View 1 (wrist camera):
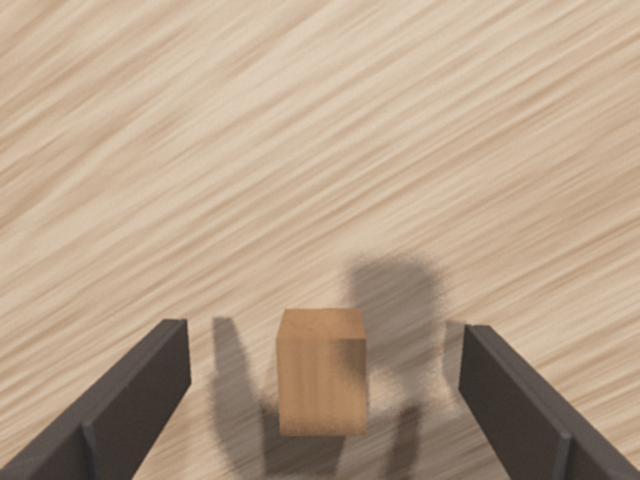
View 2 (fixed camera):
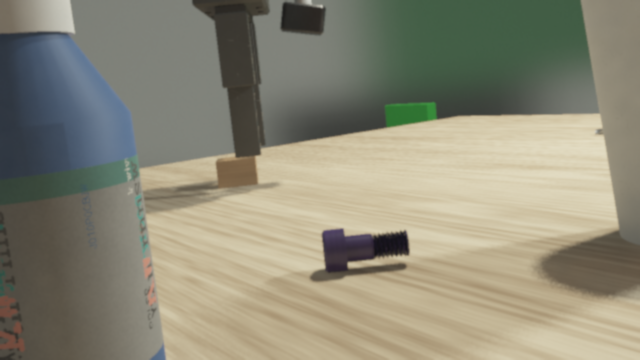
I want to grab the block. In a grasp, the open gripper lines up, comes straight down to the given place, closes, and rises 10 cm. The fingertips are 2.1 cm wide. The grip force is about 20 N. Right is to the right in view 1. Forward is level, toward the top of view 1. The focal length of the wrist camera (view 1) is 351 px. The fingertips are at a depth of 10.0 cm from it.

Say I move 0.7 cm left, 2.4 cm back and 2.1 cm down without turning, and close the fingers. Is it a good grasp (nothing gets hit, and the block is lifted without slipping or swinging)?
Yes

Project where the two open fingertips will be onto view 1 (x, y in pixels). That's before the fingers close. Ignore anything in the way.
[199, 382] and [414, 387]
